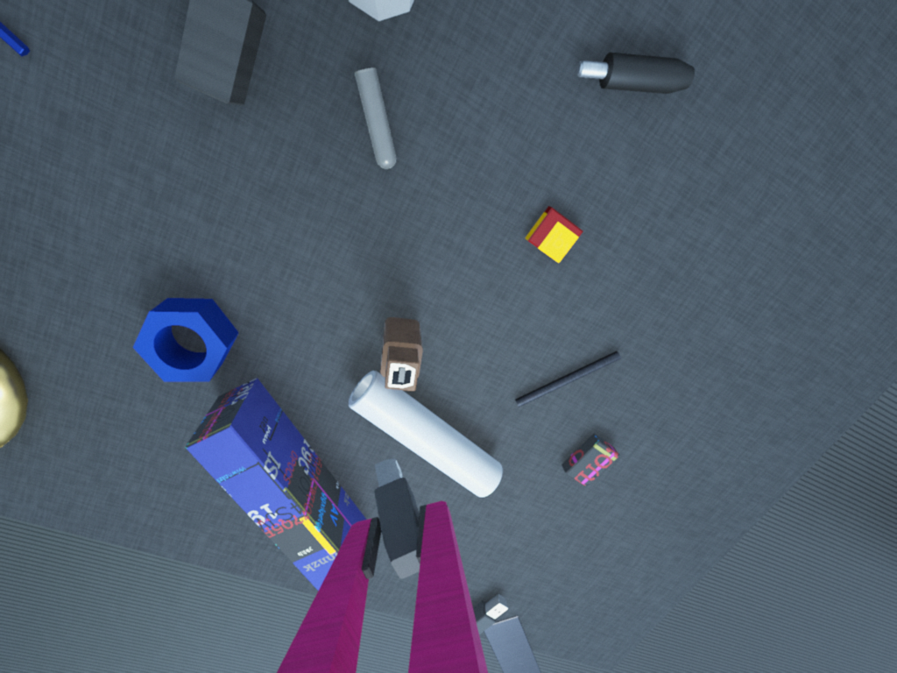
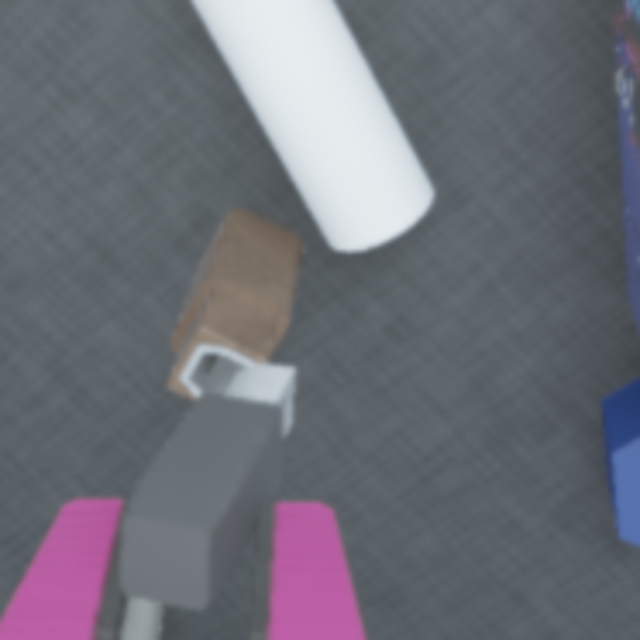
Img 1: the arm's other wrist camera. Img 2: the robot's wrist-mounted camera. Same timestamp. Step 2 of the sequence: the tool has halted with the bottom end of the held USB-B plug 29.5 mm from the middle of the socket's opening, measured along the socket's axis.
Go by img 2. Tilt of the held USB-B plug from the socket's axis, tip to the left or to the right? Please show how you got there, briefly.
Tip at [267, 391]
30 mm back along its center line: [193, 514]
If it were straight, that would be at [232, 547]
The difference has a component of 46.1 px to the left
At about 9.07 px/mm, that's 46.1 / 9.07 = 5.1 mm
Its back end leans asin(5.1 / 30) = 10° that way, so its tip points to the right
Answer: Right

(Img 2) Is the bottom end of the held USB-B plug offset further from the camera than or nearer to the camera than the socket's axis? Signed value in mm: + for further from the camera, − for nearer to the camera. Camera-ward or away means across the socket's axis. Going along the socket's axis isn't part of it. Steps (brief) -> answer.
Img 2: tip at [267, 391], socket at [216, 375]
Img 1: tip at [388, 467], socket at [401, 376]
Let g be the gap along the axis, d the offset away from img 2's camera, and s the offset to the right in img 2
s ≈ 7.7 mm
In img 2 it looks 0.2 mm out along the axis: 0.56 g + 0.82 d - 0.03 s = 0.2
In img 1 it looks 32.1 mm out along the axis: 0.48 g - 0.87 d + 0.1 s = 32.1
Solving: g = 29.6 mm, d = -19.7 mm
Answer: -19.7

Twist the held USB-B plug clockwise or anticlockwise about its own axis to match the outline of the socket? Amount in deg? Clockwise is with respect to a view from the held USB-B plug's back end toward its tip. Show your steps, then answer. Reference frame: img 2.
Across its tip, its midline runs from [240, 387] to [293, 395]
Matched to the socket, that would run from [243, 377] to [290, 406]
So it's rolled about 26° anticlockwise
Answer: Clockwise, 26 deg

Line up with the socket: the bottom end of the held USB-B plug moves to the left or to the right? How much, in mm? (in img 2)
Left, 7.7 mm

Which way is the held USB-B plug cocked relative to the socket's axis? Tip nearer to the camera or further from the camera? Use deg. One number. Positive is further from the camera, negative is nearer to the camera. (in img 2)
5

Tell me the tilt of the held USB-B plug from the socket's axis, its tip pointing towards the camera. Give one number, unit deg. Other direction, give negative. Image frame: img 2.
-5
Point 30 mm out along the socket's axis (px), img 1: [402, 419]
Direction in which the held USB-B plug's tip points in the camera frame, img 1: [-0.27, -0.46, 0.85]
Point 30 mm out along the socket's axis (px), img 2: [180, 497]
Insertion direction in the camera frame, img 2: [0.08, -0.31, 0.95]
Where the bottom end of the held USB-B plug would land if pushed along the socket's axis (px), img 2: [291, 283]
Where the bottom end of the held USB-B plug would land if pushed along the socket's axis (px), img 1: [389, 420]
